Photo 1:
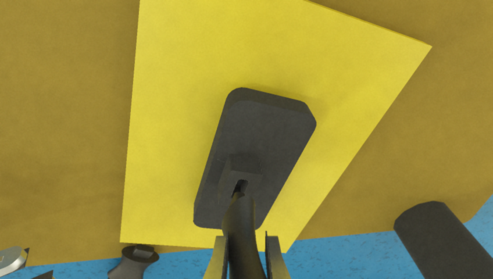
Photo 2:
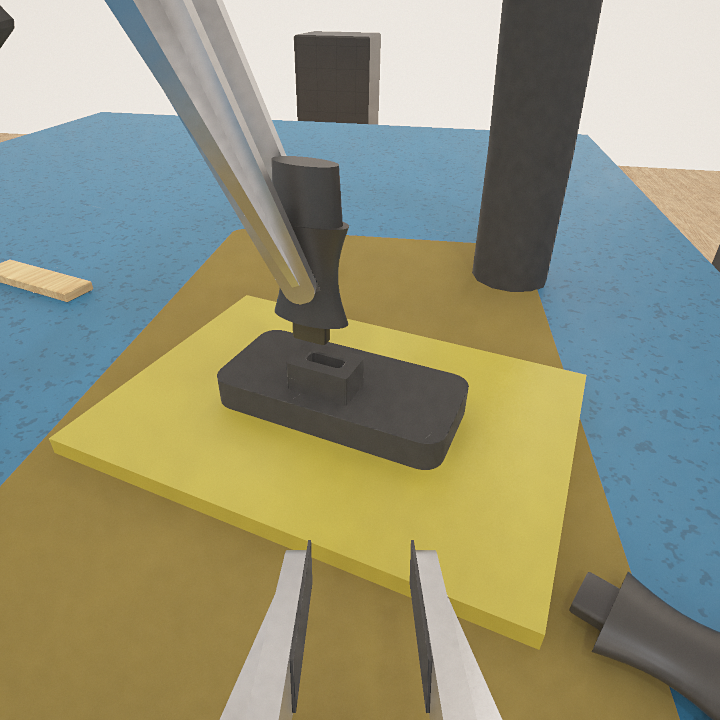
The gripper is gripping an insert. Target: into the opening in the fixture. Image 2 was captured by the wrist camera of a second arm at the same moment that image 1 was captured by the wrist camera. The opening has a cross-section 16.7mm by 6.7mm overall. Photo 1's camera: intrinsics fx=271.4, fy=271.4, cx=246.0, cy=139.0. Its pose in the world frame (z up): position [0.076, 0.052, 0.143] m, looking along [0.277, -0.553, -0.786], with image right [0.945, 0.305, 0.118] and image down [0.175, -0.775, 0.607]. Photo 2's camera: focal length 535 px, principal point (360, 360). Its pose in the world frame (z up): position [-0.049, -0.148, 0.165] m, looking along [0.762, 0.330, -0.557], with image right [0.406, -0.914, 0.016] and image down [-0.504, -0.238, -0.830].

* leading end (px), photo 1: (236, 201)
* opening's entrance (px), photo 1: (239, 190)
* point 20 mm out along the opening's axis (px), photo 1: (243, 219)
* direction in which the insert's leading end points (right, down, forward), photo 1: [-0.12, -0.61, 0.78]
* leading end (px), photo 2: (311, 338)
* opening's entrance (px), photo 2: (325, 359)
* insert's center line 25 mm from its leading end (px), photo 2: (309, 283)
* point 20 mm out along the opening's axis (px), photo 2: (324, 318)
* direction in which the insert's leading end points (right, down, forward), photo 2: [-0.02, 0.83, 0.55]
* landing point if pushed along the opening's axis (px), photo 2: (312, 362)
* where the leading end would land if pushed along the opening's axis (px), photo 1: (234, 184)
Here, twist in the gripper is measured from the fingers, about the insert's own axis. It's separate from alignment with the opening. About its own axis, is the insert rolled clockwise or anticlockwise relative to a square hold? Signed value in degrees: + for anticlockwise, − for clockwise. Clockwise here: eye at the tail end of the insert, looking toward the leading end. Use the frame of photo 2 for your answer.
-18
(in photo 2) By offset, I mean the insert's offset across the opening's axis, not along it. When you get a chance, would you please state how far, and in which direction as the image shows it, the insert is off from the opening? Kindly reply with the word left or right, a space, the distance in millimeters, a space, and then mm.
left 6 mm
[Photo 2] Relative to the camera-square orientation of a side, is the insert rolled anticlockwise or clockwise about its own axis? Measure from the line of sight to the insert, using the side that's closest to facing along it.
clockwise
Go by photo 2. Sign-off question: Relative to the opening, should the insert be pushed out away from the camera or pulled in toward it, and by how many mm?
Out away from the camera, 2 mm
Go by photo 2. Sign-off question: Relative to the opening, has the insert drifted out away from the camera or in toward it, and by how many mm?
In toward the camera, 2 mm
